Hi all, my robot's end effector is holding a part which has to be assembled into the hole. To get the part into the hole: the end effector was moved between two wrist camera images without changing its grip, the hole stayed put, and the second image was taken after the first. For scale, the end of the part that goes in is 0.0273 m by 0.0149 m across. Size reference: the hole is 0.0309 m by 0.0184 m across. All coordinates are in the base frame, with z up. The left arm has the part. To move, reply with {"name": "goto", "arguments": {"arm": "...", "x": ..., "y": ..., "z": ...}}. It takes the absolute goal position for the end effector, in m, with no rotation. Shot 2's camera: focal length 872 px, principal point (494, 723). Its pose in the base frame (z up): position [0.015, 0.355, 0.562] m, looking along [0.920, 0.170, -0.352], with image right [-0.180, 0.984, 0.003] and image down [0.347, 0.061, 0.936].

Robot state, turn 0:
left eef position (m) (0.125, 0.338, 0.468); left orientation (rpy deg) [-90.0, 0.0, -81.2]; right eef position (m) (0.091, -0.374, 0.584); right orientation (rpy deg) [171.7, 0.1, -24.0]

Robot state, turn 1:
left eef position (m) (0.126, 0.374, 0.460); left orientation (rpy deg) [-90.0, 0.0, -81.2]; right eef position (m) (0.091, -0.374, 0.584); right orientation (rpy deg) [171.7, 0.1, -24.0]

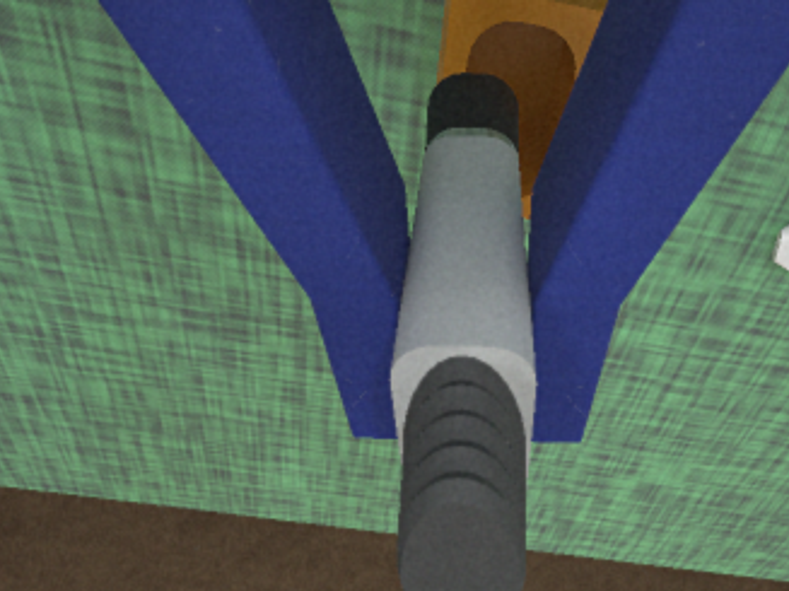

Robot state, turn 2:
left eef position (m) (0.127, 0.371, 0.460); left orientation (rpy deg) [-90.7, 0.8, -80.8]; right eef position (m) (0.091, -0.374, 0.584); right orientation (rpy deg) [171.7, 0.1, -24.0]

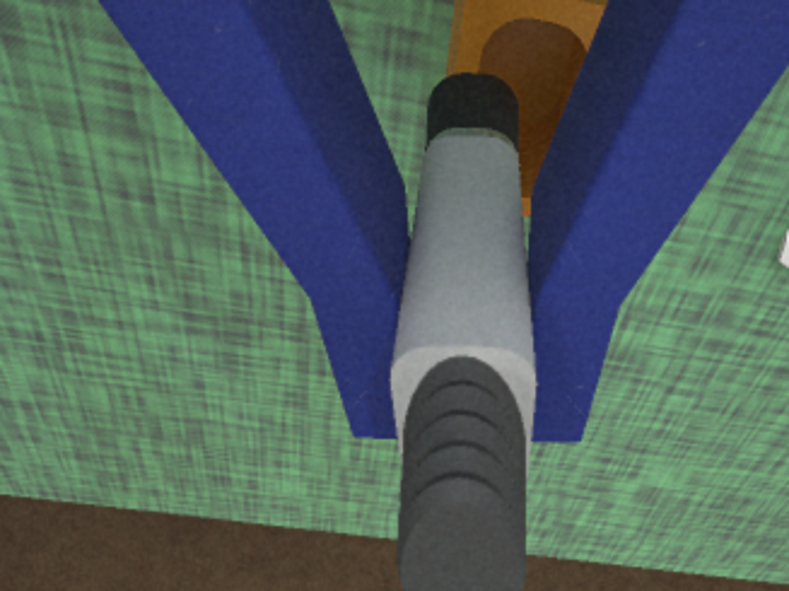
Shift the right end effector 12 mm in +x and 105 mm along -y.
{"name": "goto", "arguments": {"arm": "right", "x": 0.103, "y": -0.479, "z": 0.584}}
